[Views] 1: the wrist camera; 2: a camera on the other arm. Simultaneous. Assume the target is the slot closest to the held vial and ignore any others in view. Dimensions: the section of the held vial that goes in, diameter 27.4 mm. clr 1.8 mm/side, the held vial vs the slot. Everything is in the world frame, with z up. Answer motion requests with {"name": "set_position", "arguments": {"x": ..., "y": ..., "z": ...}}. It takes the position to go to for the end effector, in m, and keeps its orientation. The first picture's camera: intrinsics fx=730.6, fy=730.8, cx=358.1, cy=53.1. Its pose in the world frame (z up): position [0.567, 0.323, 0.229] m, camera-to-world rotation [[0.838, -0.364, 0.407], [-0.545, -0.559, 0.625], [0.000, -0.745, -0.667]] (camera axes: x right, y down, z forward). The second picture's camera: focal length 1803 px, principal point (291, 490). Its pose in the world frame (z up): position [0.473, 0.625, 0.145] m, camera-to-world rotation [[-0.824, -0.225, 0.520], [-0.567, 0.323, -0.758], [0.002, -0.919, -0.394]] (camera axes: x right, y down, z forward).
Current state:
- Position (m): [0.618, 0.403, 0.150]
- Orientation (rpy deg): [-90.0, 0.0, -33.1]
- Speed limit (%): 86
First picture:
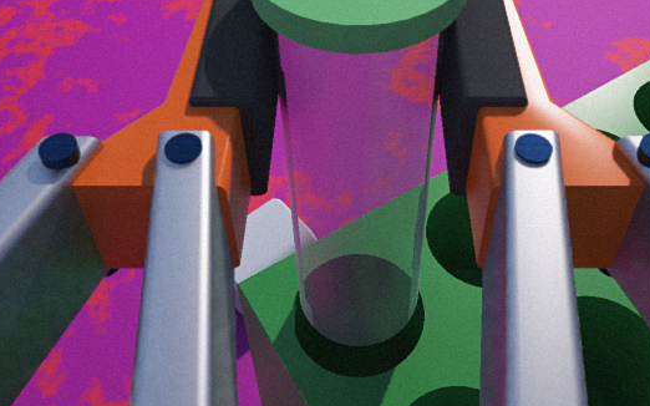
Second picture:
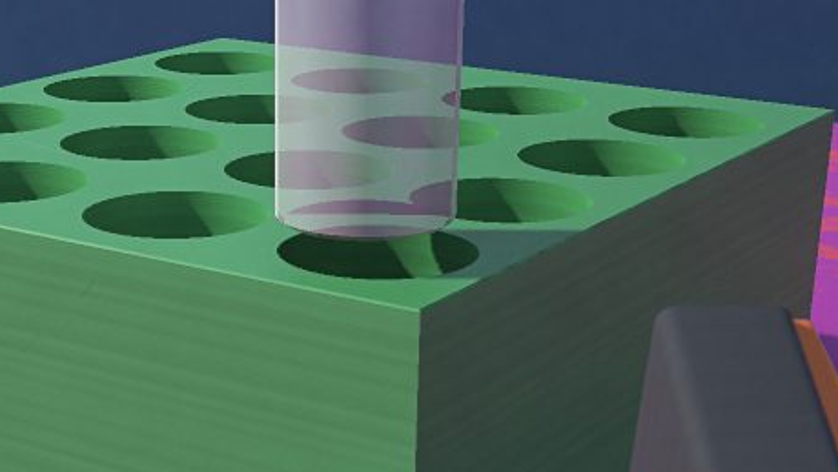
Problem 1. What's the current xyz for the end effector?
[0.618, 0.403, 0.150]

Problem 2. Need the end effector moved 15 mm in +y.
{"name": "set_position", "arguments": {"x": 0.618, "y": 0.418, "z": 0.150}}

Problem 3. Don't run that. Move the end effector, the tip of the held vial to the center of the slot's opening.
{"name": "set_position", "arguments": {"x": 0.617, "y": 0.401, "z": 0.145}}
